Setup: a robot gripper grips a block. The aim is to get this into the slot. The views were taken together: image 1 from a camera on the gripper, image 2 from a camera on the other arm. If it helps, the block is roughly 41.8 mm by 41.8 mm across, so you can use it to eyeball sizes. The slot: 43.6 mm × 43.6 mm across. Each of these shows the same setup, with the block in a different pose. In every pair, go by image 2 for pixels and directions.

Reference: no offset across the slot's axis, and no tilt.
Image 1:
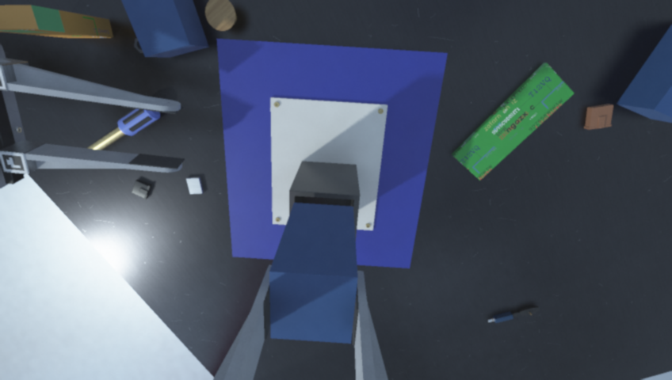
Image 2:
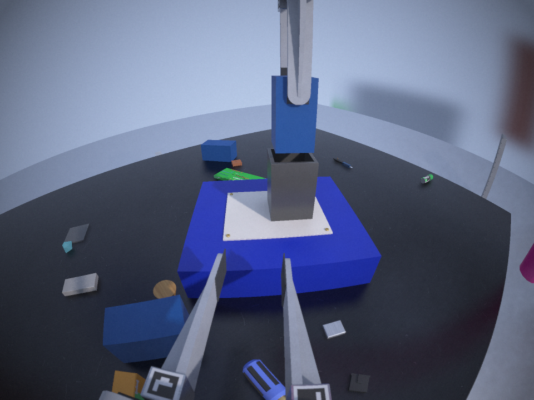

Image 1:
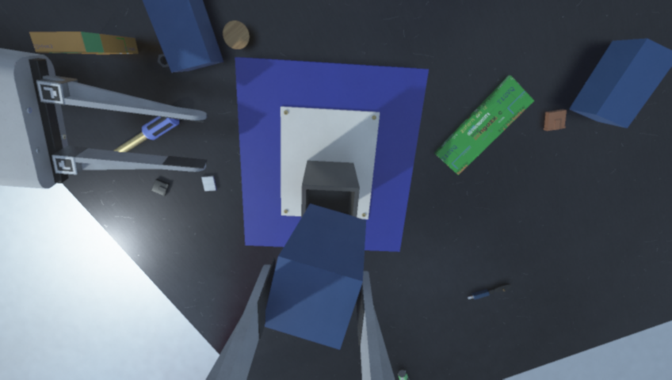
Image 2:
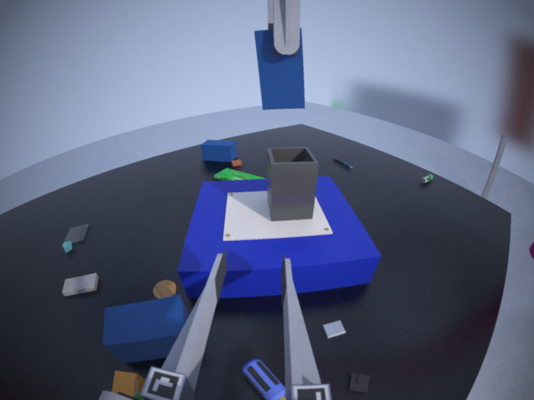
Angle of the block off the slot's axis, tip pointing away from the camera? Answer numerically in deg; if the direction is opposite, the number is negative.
9
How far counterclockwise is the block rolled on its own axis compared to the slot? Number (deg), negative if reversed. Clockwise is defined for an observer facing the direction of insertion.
-11
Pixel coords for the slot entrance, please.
(291, 154)

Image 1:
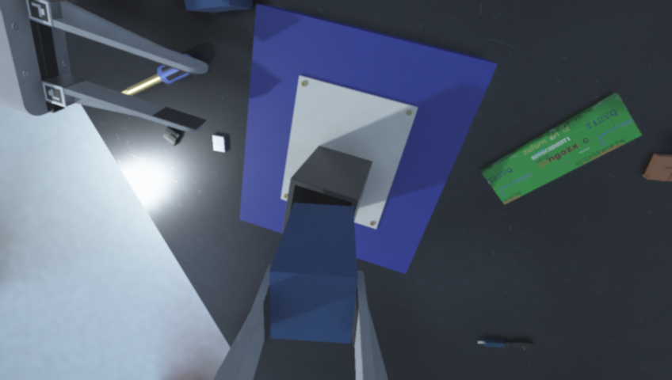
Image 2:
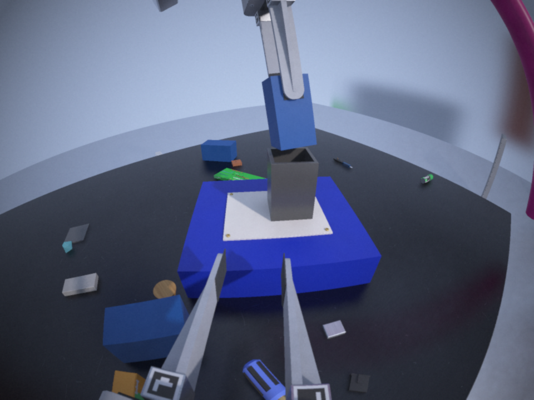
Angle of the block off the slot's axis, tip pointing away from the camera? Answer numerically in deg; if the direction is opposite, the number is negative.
-9
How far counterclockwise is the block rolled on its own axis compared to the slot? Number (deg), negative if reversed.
10
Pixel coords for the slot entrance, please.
(291, 154)

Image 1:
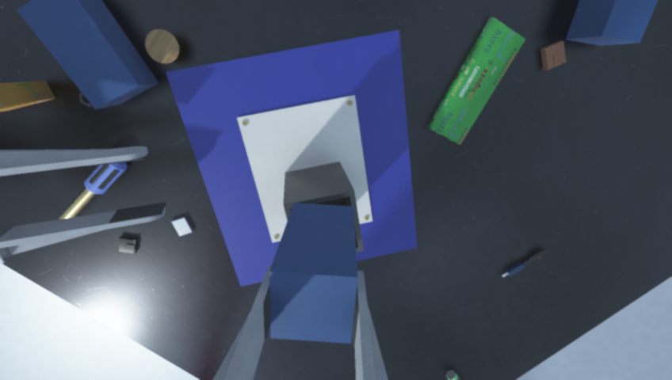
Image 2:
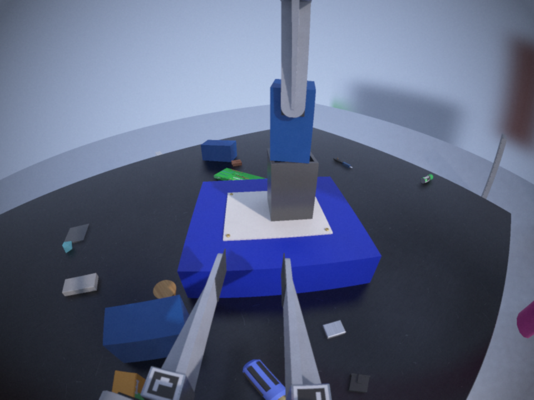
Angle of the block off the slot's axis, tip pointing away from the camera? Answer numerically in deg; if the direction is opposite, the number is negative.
9
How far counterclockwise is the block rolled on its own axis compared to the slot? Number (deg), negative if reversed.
-13
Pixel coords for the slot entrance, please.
(291, 154)

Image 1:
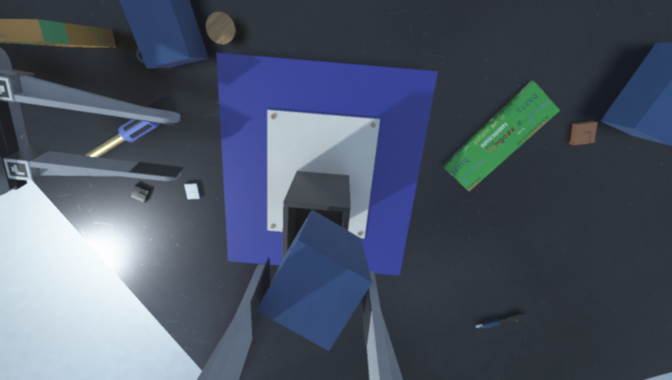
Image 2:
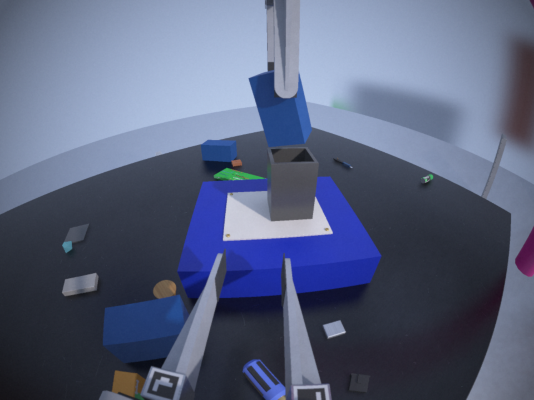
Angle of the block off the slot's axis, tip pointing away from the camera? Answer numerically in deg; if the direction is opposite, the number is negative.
3
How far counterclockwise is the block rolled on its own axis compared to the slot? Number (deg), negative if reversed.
-26
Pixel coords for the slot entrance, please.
(291, 154)

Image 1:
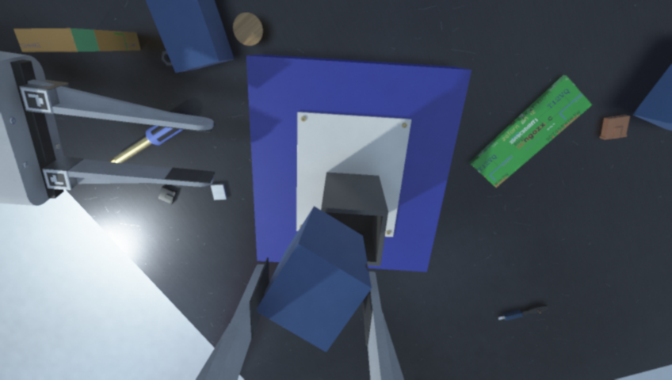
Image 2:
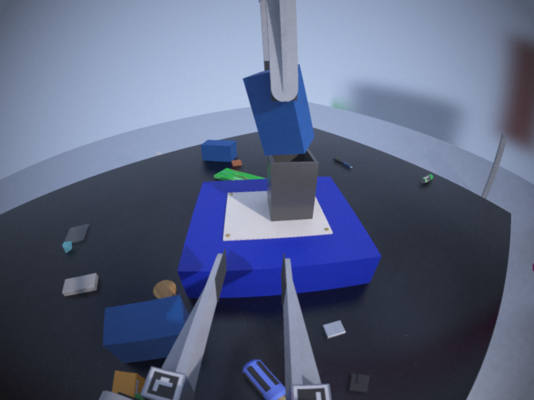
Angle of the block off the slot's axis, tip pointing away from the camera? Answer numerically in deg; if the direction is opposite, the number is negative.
4
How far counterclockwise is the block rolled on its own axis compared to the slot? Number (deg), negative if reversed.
-28
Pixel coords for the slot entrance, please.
(291, 154)
